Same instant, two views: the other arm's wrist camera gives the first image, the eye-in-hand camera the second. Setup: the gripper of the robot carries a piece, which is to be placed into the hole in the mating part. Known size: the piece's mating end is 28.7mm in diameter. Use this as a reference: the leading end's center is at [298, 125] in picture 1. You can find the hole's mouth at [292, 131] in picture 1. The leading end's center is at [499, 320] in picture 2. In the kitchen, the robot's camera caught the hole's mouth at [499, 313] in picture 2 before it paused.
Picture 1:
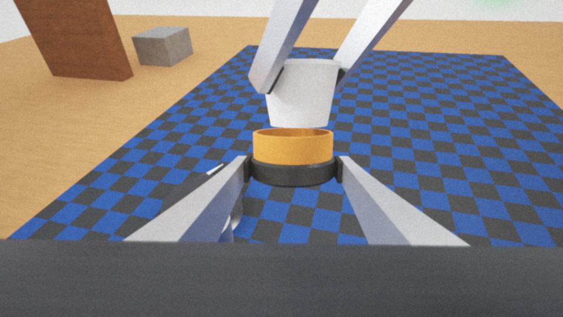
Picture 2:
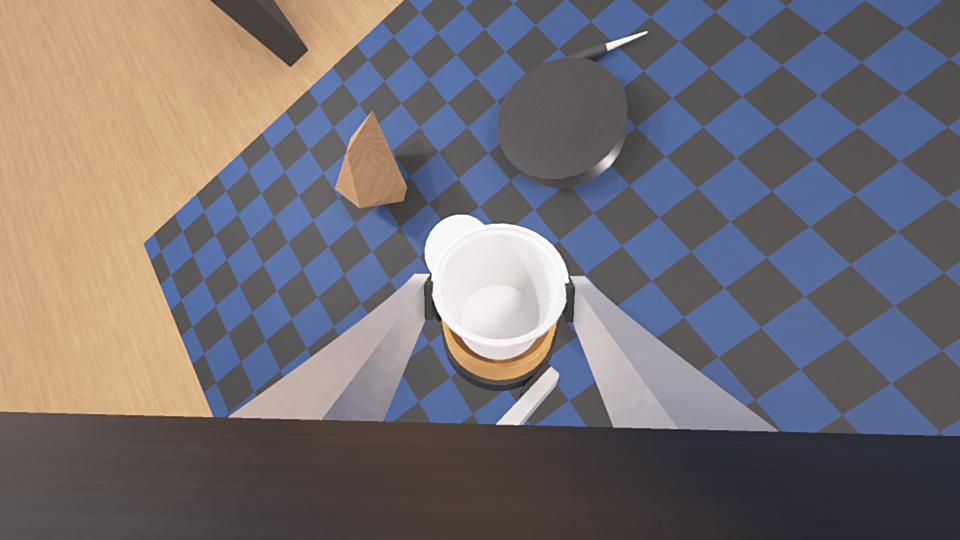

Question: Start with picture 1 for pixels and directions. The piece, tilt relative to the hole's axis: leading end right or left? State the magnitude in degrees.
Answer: 0°
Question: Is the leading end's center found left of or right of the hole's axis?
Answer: right
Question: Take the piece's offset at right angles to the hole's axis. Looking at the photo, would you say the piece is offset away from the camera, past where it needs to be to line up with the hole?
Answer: No
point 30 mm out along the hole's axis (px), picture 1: [293, 72]
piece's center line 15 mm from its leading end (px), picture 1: [299, 94]
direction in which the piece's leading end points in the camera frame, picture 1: [0.00, 0.98, 0.21]
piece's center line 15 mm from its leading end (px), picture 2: [499, 301]
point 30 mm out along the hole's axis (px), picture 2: [499, 273]
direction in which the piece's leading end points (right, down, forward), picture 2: [0.03, 0.49, 0.87]
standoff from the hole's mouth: 4 mm
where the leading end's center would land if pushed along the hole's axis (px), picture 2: [498, 324]
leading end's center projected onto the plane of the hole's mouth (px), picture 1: [298, 132]
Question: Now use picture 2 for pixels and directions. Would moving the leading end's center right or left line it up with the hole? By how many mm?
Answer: 0 mm
